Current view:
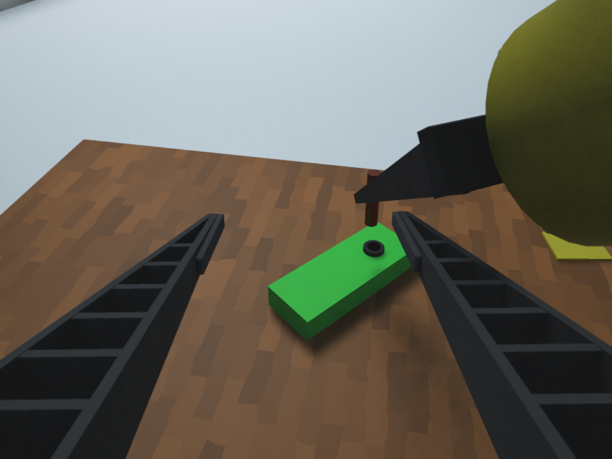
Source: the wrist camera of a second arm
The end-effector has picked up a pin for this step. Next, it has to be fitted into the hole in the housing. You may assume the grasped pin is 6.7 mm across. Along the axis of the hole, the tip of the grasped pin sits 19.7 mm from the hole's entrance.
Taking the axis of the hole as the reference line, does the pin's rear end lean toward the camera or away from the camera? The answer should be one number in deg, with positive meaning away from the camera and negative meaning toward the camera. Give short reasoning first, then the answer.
If it were straight, the pin would be seen about 51° from end-on
It's seen about 55° from end-on
Its rear end leans 55 - 51 = 4° away from the camera, so its bottom points toward the camera
Answer: 4
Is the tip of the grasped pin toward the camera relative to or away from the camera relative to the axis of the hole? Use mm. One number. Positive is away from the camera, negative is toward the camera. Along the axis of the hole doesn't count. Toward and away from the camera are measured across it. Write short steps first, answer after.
Bottom at (371, 223), hole at (373, 246)
Gap along the axis ≈ 19.7 mm
Pushed straight in, it lands at (367, 251)
Its miss has a component of 5.7 px toward the camera
Scale that way ≈ 1.22 px/mm
Offset = 5.7 / 1.22 = 4.7 mm
Answer: -4.7
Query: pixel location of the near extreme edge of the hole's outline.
(373, 250)
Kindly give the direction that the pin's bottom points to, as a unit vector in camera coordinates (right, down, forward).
[0.02, 0.82, 0.58]
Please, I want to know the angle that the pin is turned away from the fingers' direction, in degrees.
53
